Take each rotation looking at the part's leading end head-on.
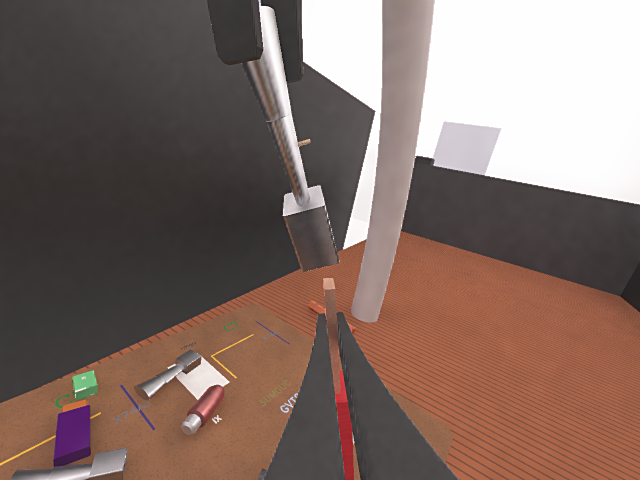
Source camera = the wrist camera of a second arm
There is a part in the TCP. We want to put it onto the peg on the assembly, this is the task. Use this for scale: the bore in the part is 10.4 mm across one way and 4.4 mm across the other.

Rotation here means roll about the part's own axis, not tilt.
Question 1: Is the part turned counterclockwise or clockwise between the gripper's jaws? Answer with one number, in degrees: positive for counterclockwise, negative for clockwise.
-19.6
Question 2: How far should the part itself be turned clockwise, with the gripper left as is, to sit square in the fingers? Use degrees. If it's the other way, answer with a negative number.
-19.6
